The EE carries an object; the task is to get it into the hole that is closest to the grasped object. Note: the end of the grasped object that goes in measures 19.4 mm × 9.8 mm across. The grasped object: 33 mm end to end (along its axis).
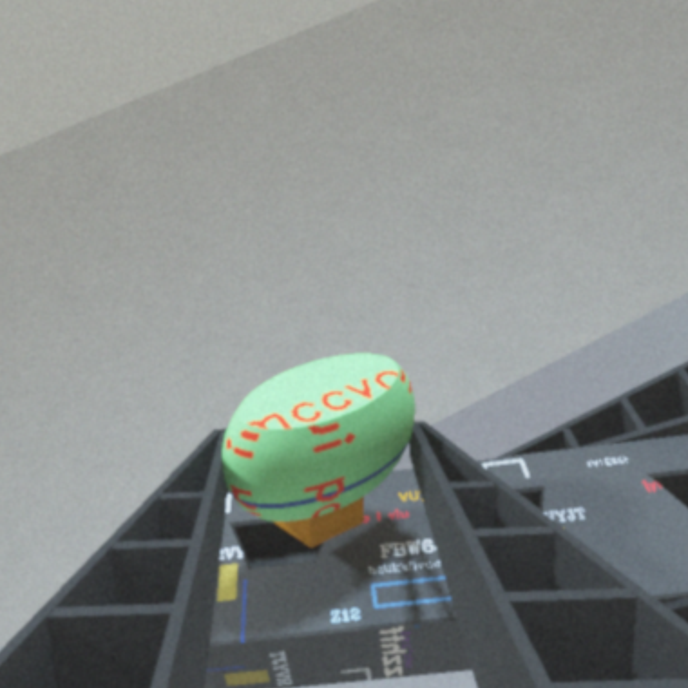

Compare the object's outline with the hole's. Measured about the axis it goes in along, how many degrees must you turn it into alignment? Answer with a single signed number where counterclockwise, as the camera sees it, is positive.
-27 degrees
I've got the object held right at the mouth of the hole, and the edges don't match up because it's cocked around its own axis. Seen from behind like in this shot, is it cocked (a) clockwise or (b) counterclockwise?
b
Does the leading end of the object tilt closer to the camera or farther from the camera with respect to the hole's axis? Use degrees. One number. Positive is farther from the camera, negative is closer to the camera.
1
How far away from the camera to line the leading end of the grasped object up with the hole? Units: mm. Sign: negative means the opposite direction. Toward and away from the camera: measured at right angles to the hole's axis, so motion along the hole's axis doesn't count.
5
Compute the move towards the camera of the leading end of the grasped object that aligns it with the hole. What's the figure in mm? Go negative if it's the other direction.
-5
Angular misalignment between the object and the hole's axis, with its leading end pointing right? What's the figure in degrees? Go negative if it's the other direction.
-6
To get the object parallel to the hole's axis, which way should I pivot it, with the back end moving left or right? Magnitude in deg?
6° left
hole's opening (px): [282, 540]
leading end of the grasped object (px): [324, 519]
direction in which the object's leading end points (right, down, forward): [0.05, 0.88, 0.47]
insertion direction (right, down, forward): [0.16, 0.87, 0.47]
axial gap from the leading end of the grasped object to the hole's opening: 9 mm
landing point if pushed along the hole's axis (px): [330, 549]
